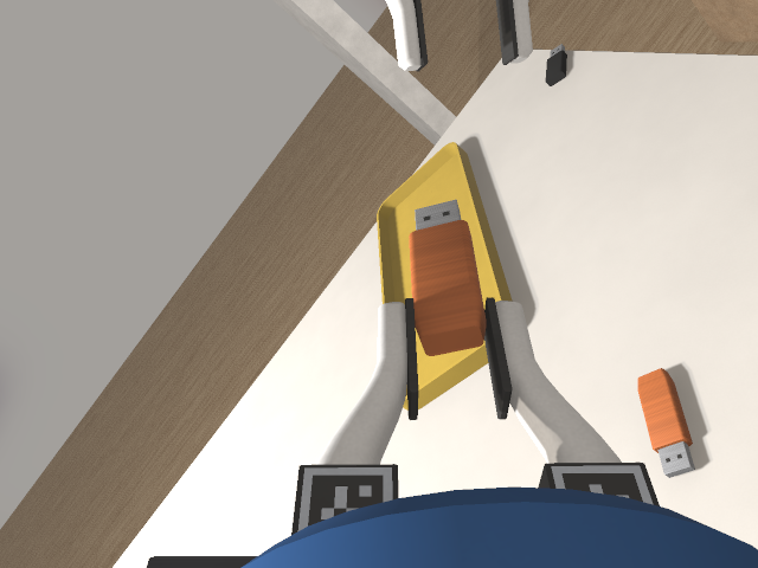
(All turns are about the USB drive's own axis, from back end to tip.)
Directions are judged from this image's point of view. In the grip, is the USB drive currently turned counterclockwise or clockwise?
counterclockwise
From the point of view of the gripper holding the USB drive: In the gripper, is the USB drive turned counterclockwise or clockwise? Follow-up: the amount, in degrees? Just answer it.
counterclockwise, 16.0 degrees
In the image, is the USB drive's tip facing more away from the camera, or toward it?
away
